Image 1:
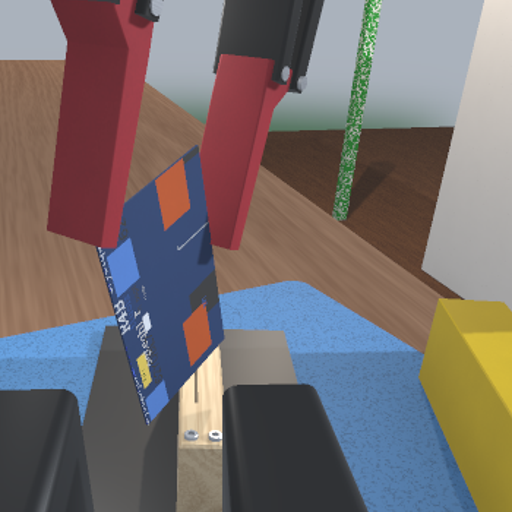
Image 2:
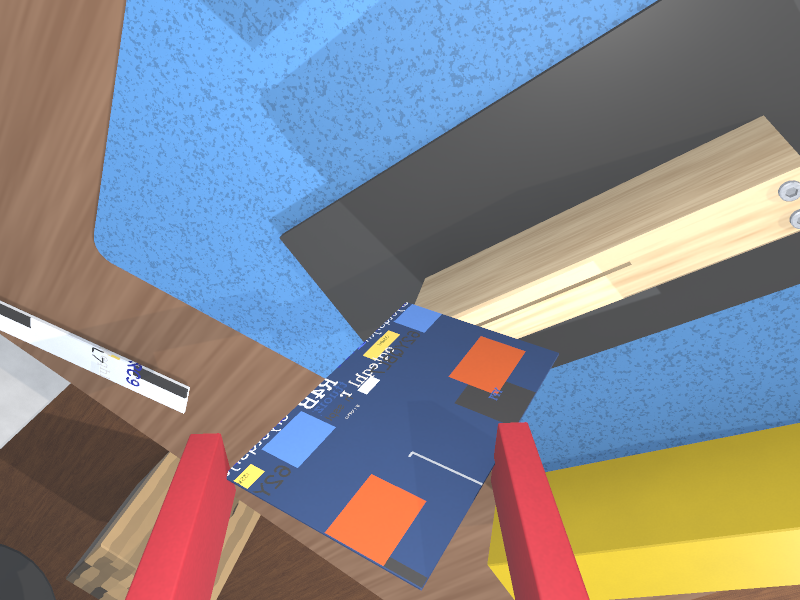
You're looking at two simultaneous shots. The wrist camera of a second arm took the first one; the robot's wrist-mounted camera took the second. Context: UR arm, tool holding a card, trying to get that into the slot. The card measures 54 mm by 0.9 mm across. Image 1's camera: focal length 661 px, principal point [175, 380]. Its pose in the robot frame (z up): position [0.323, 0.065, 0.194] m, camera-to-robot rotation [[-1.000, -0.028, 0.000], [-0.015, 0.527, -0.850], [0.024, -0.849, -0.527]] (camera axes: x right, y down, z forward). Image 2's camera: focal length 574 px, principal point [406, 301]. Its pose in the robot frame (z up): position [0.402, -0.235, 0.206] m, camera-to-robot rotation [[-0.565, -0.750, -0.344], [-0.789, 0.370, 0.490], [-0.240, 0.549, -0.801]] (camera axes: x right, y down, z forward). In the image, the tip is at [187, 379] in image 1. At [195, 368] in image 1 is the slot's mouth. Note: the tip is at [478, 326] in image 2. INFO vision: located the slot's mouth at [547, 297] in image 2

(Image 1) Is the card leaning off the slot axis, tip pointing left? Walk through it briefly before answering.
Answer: Tip at [187, 379]
50 mm back along its center line: [167, 278]
If it were straight, that would be at [192, 261]
The difference has a component of 23.6 px left
At about 2.84 px/mm, that's 23.6 / 2.84 = 8.3 mm
Its rear end leans asin(8.3 / 50) = 10° that way, so its tip points right
So: No
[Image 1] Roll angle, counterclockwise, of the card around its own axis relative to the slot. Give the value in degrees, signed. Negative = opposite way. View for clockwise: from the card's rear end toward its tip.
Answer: -36
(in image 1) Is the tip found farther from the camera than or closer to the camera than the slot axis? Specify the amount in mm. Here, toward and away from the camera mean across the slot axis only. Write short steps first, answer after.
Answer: Image 1: tip at [187, 379], slot at [195, 368]
Image 2: tip at [478, 326], slot at [547, 297]
Let g be the gap along the axis, d the offset away from image 1's camera, and s the offset to the right in image 1
s ≈ -3.3 mm
In image 1 it looks -4.7 mm out along the axis: 0.86 g + 0.51 d = -4.7
In image 2 it looks -21.0 mm across the axis (right is positive): 0.87 d + 0.5 s = -21.0
Solving: g = 7.7 mm, d = -22.2 mm
So: Closer, 22.2 mm
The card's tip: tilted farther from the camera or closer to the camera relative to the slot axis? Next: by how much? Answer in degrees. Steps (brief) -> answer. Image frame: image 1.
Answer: If it were straight, the card would be seen about 58° from end-on
It's seen about 45° from end-on
Its rear end leans 58 - 45 = 13° closer to the camera, so its tip points farther from the camera
So: Farther, 13 degrees
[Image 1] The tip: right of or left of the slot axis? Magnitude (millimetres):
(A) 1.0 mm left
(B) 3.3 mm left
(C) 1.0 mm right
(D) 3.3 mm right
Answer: B
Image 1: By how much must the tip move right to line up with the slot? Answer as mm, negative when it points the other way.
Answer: +3.3
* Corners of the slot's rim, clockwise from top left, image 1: [193, 339], [196, 339], [198, 401], [194, 401]
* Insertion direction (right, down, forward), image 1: [-0.02, 0.85, 0.53]
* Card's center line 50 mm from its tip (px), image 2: [398, 424]
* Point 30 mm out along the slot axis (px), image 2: [542, 355]
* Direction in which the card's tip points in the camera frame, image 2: [0.51, -0.48, 0.71]
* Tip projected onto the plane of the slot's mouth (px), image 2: [481, 313]
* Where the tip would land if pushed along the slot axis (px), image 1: [186, 396]
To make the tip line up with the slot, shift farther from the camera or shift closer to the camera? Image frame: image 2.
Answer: Closer
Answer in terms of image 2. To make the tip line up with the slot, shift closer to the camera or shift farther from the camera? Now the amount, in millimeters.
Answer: Closer, 10.3 mm
